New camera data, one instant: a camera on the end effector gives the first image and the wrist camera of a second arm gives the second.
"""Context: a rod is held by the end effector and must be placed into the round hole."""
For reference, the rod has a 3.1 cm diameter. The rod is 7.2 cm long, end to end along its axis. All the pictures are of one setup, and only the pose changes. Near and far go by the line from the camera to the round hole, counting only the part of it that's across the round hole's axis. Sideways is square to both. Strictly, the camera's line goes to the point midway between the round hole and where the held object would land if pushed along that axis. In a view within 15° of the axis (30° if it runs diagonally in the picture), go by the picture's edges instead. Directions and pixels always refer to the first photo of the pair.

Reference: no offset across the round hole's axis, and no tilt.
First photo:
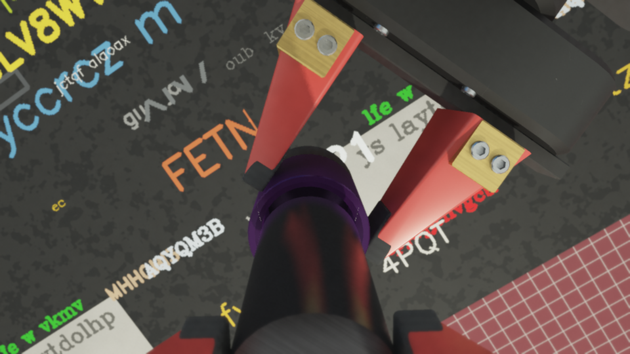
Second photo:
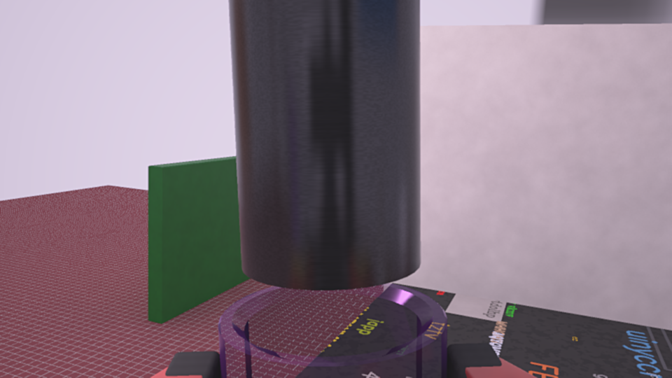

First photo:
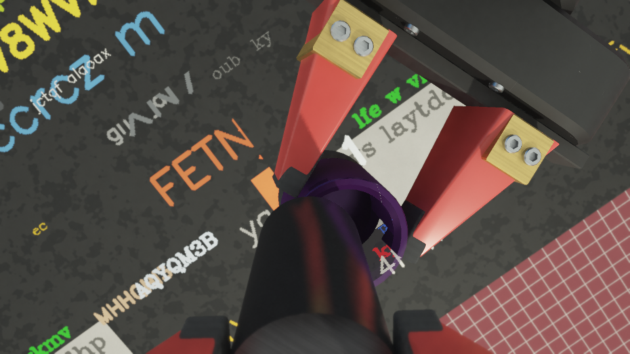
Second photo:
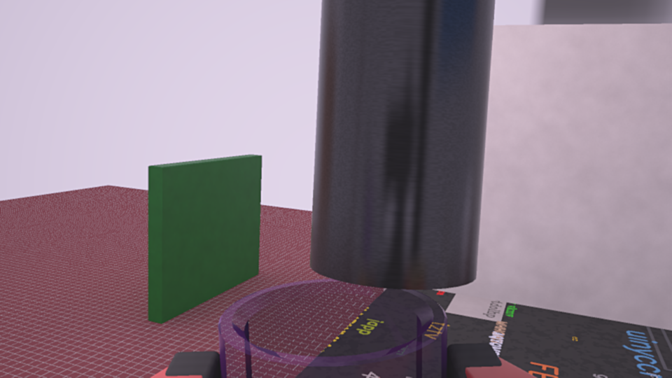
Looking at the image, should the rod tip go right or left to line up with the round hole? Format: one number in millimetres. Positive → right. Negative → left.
+12

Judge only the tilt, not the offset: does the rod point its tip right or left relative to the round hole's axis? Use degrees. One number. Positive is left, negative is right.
-6

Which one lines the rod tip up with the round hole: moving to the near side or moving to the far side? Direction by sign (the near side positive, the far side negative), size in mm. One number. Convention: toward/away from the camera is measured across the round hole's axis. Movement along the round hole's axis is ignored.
-5

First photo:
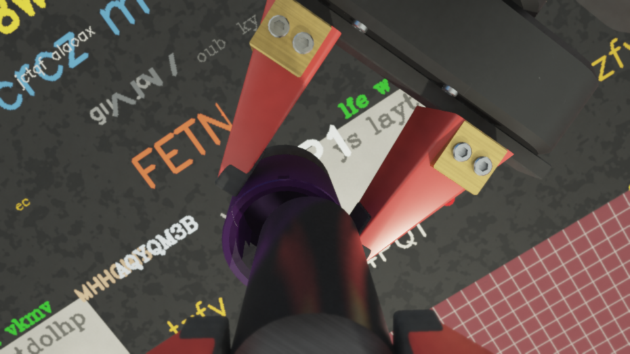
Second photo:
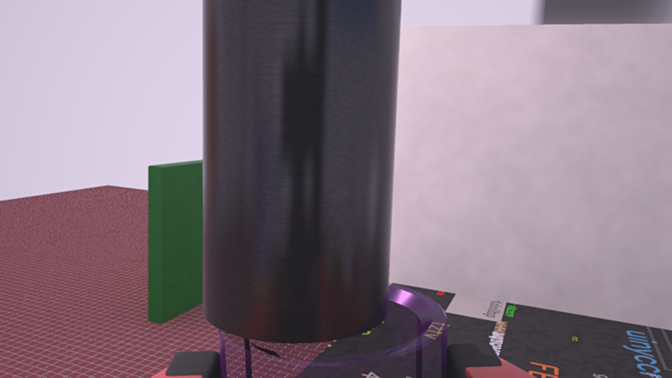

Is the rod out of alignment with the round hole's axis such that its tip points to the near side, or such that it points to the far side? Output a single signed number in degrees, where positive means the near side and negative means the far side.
-2

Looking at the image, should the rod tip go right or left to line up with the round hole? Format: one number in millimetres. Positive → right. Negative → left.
-7

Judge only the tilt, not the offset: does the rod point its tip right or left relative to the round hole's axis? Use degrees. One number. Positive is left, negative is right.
-3

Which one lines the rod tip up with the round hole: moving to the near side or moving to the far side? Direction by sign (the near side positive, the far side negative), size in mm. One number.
+1
